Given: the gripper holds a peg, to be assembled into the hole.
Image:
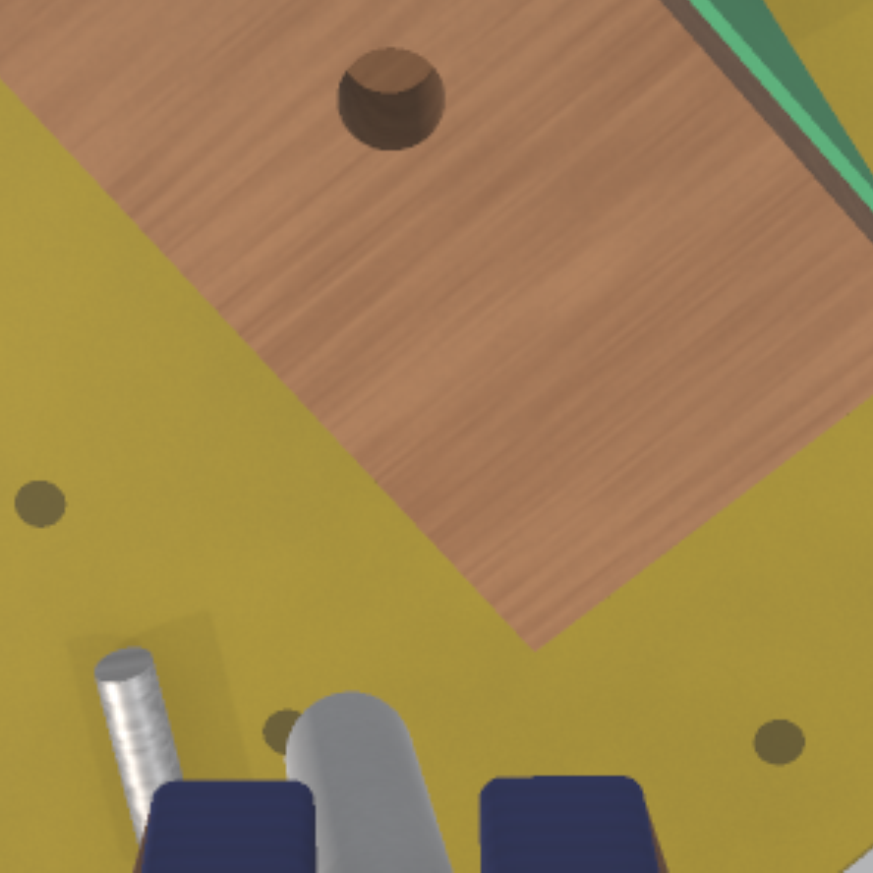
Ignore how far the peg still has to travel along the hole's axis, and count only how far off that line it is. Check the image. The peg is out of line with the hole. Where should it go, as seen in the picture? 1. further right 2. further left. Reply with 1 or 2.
1
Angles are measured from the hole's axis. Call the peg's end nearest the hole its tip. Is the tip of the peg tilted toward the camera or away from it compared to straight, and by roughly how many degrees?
Away from the camera, 13.3°
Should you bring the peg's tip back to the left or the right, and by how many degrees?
The right, 5.6°
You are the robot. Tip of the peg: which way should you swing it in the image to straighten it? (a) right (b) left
a
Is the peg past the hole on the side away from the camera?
Yes
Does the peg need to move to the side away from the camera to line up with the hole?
No
